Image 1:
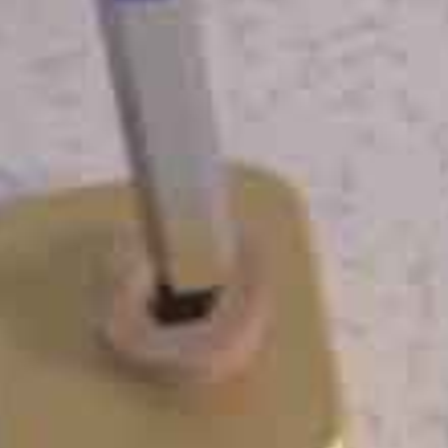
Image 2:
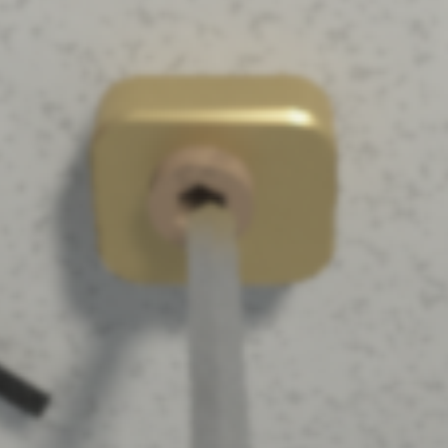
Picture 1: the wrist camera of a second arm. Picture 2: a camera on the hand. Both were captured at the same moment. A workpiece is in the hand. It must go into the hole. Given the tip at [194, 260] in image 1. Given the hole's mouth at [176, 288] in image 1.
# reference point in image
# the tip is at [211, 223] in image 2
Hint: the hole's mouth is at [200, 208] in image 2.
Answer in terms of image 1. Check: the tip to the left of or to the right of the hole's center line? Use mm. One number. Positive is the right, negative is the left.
+2.1
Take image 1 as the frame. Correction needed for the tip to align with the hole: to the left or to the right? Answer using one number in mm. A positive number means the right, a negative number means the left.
-2.1
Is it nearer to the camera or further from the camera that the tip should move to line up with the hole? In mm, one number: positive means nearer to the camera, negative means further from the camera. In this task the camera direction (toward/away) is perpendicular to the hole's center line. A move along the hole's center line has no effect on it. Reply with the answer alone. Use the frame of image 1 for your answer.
-1.9
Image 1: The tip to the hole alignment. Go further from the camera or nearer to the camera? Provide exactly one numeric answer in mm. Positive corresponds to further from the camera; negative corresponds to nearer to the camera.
+1.9
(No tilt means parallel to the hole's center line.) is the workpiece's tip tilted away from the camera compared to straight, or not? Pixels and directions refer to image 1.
yes
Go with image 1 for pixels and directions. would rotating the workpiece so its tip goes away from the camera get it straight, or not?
no
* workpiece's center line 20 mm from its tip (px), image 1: [172, 142]
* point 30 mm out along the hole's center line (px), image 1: [138, 99]
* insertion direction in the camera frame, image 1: [0.00, 0.56, 0.83]
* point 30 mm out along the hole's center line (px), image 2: [193, 334]
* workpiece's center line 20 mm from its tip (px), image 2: [214, 308]
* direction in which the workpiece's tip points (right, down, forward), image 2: [-0.07, -0.37, 0.93]
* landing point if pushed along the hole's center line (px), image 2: [212, 196]
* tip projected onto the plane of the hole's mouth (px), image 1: [201, 300]
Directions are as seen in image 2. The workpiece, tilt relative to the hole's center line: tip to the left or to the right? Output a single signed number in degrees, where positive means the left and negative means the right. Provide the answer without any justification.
+2.9
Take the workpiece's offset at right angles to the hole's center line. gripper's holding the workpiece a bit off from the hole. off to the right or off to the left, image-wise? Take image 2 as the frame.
to the right
